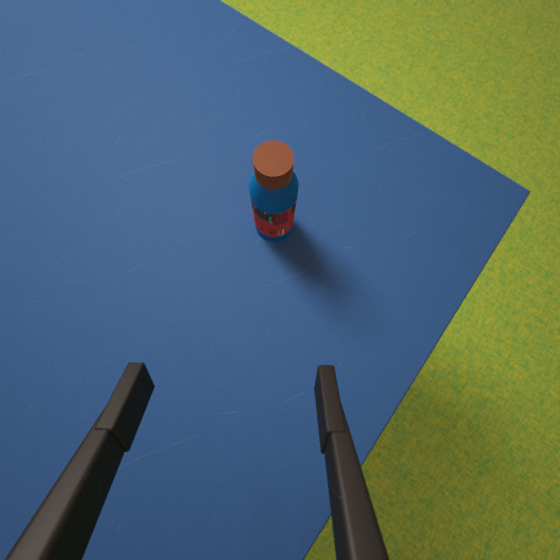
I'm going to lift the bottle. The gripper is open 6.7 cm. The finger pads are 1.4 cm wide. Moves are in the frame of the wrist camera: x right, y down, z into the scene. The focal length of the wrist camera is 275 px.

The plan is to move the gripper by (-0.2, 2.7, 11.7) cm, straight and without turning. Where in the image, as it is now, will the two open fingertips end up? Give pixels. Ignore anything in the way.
(214, 358) and (295, 359)

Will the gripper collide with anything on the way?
No
